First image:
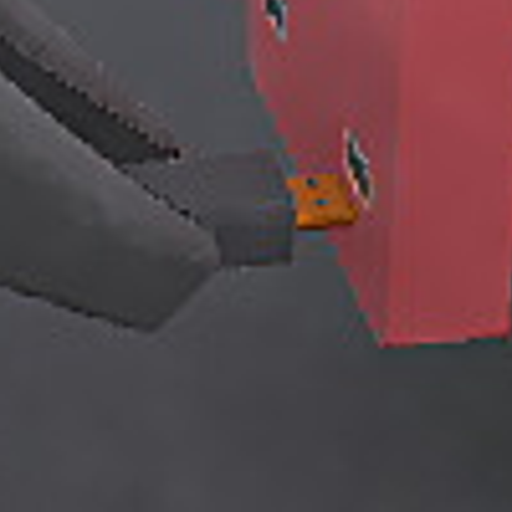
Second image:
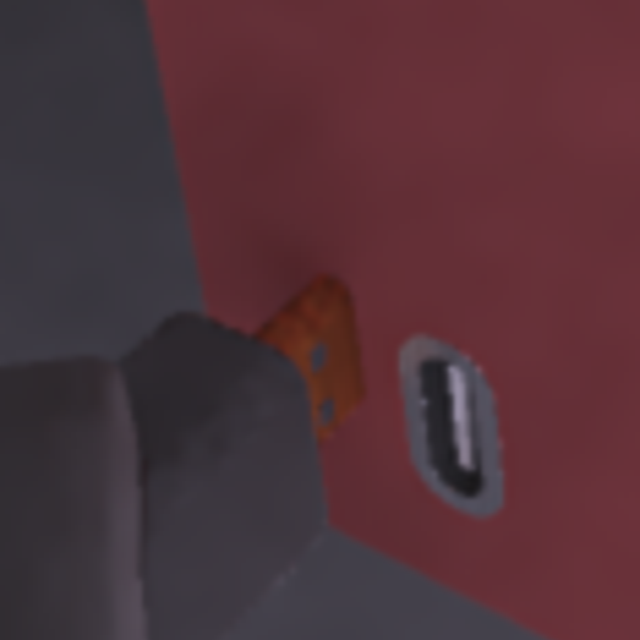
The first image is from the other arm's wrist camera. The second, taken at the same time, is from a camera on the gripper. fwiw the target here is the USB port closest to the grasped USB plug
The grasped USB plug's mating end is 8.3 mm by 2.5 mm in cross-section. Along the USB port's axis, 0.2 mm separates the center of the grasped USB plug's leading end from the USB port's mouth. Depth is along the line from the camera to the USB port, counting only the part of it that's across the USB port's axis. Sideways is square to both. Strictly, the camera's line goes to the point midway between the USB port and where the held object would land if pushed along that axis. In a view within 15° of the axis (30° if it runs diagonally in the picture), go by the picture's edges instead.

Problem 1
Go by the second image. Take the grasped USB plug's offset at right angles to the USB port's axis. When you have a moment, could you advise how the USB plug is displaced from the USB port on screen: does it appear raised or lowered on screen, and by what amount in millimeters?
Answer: Raised, 6.9 mm
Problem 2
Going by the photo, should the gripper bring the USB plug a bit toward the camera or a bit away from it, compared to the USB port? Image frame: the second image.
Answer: A bit toward the camera, 0.9 mm.
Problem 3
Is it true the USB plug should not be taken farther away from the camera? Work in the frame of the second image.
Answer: Yes
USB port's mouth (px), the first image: (357, 168)
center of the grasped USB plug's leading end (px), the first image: (345, 199)
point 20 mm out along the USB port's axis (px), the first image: (172, 186)
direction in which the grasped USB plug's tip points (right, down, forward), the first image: [0.99, -0.09, 0.04]
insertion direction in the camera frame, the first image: [0.99, -0.09, 0.04]
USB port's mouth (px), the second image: (451, 428)
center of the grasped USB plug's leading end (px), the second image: (342, 336)
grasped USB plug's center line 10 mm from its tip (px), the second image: (215, 458)
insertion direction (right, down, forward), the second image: [0.66, -0.51, 0.55]
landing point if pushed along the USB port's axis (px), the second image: (344, 334)
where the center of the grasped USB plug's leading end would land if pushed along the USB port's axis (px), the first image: (346, 199)
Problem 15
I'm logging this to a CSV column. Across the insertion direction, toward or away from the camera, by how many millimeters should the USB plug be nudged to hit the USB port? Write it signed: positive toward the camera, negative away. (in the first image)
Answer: 6.2
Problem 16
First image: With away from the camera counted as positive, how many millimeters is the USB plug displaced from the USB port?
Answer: 6.2 mm
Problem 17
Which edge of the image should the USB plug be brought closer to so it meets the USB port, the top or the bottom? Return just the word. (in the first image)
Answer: top
